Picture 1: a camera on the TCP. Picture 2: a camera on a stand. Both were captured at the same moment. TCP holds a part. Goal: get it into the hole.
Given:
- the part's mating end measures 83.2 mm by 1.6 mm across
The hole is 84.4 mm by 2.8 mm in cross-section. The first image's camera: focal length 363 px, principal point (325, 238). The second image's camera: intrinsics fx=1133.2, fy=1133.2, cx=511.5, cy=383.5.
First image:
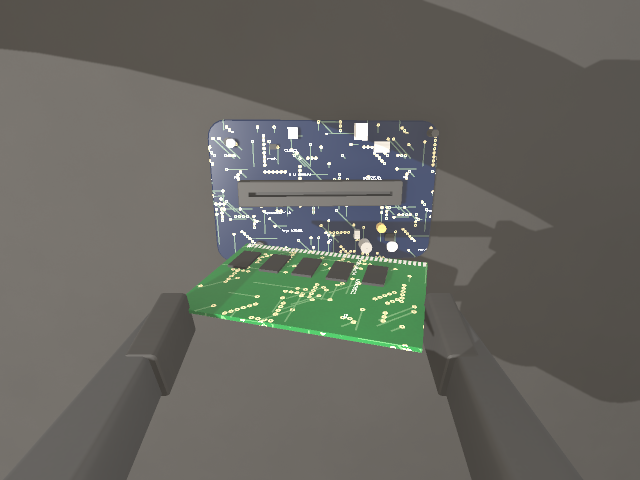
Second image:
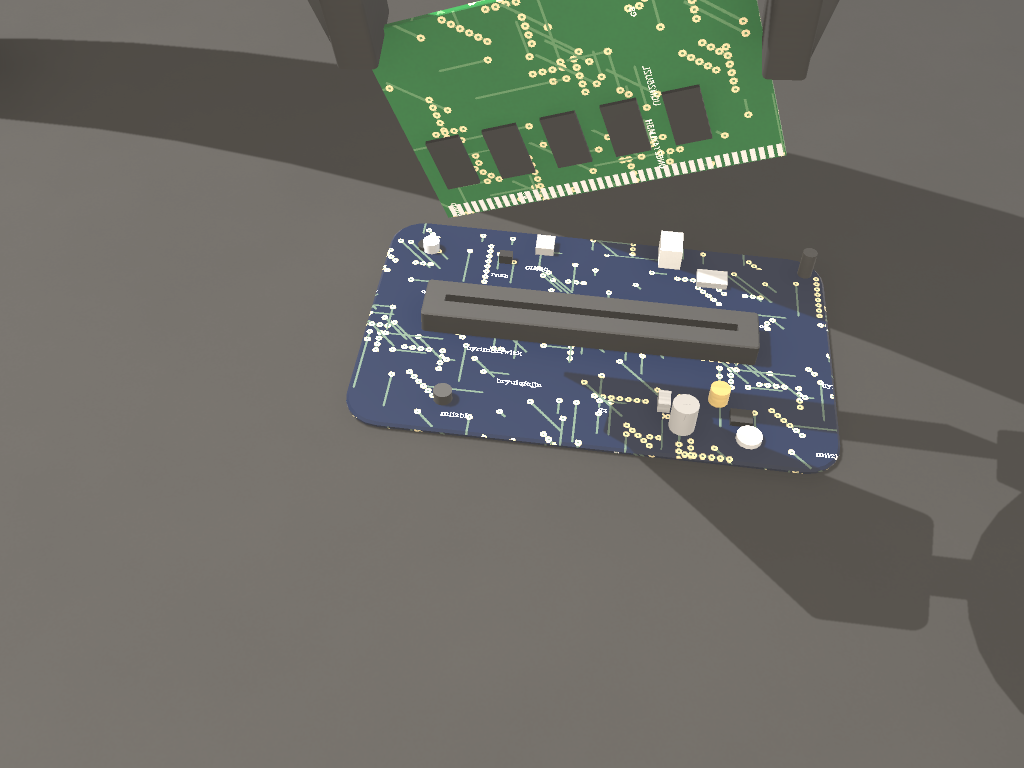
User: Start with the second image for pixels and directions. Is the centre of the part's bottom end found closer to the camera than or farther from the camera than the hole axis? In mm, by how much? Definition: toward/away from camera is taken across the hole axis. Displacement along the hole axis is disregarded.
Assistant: Closer, 16.5 mm
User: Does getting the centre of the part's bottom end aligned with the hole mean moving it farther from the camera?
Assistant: Yes
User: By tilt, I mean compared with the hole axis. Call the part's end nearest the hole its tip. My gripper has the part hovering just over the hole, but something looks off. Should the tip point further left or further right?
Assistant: Further left.
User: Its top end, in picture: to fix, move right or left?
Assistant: right
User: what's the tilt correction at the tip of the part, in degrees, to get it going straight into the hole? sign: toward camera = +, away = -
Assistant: +6°
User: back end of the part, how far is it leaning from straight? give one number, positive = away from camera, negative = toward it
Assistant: -6°
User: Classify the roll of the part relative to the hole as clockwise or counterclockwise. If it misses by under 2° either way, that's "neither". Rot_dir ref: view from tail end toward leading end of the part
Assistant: neither
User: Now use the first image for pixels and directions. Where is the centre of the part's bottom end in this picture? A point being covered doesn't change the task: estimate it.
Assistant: (331, 253)
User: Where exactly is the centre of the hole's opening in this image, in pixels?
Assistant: (321, 194)
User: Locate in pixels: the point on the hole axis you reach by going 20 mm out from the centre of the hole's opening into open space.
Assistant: (323, 200)
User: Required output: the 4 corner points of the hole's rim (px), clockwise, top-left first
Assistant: (249, 192), (391, 191), (390, 195), (250, 197)
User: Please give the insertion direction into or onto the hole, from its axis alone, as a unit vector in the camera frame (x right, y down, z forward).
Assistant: [-0.07, -0.30, 0.95]
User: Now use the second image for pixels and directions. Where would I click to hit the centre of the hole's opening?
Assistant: (590, 312)
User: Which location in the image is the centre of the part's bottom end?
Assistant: (609, 186)
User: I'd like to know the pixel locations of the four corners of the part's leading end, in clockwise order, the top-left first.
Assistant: (456, 212), (777, 152), (778, 157), (455, 217)
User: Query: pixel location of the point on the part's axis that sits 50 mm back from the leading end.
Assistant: (547, 11)
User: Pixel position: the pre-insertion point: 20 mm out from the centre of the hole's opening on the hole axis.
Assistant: (596, 259)
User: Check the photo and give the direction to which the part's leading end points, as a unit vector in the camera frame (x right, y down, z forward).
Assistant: [0.32, 0.59, 0.74]
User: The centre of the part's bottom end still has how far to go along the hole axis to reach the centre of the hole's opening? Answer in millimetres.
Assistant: 57.6 mm
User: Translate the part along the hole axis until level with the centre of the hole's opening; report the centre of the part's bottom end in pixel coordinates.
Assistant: (590, 353)
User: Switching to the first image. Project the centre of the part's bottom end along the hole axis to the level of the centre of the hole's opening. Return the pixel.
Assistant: (323, 221)
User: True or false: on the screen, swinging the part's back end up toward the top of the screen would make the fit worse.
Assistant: False
